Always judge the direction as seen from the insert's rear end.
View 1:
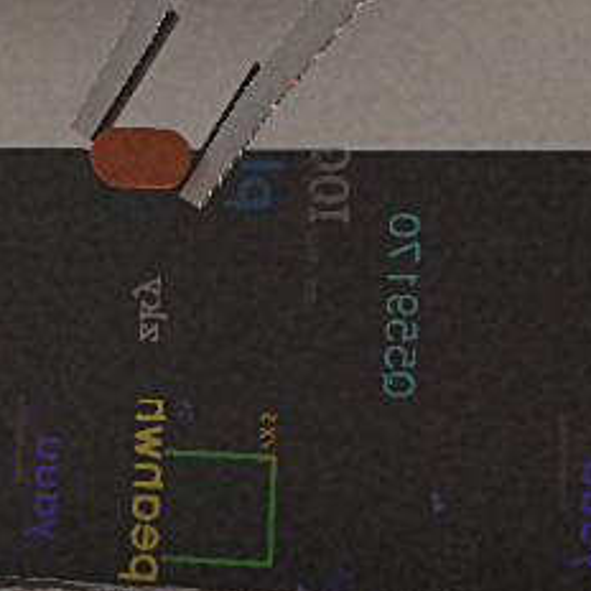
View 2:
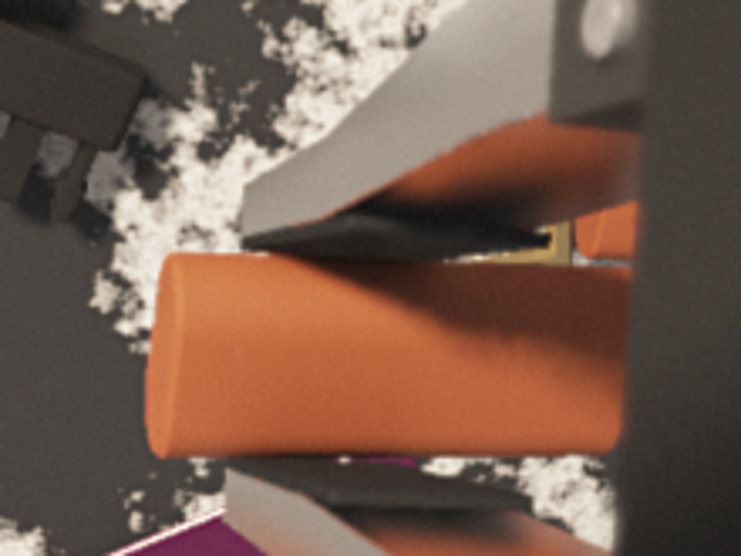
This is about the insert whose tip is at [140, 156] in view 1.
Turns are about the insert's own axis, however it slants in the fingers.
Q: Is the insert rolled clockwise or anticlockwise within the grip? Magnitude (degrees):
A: Clockwise, 30°

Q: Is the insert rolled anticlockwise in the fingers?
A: No
